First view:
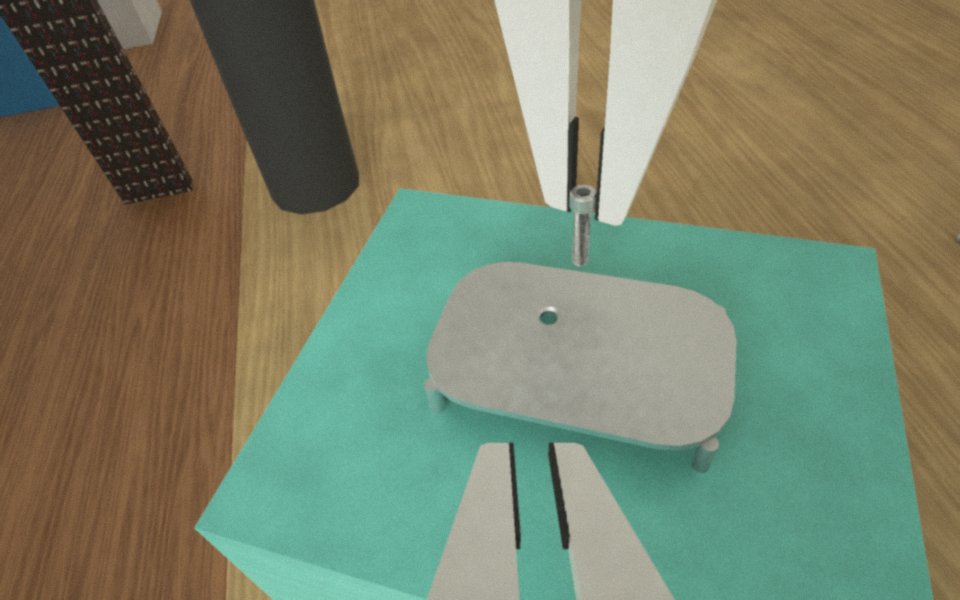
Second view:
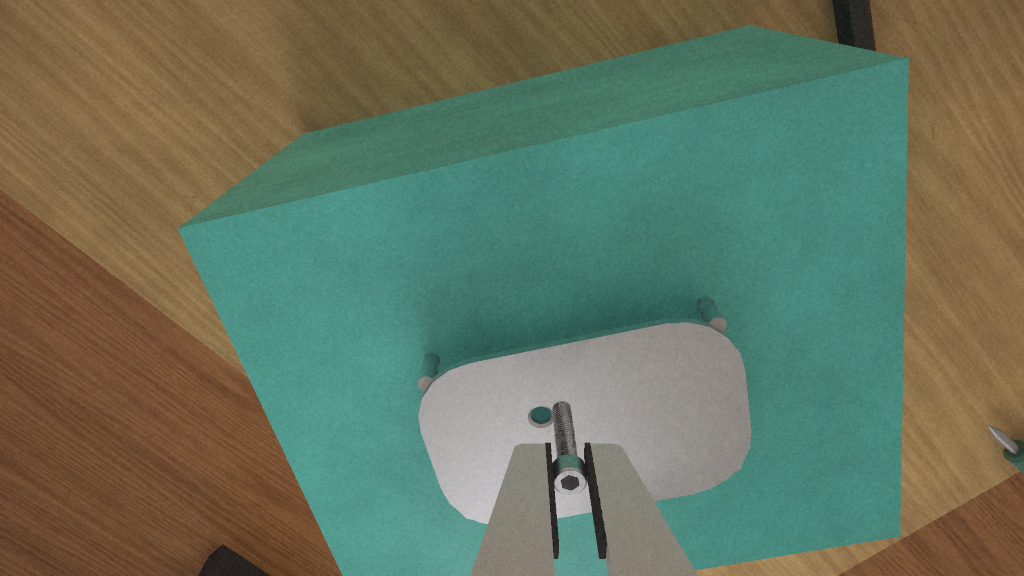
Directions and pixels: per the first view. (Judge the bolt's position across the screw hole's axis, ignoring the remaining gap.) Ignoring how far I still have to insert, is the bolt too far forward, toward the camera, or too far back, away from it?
It's too far back.
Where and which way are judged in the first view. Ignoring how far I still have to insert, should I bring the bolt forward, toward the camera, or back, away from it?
I should bring it forward.
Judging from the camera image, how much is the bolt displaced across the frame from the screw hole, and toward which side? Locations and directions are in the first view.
9.5 mm toward the right
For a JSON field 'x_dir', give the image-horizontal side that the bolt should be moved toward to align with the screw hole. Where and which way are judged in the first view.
left
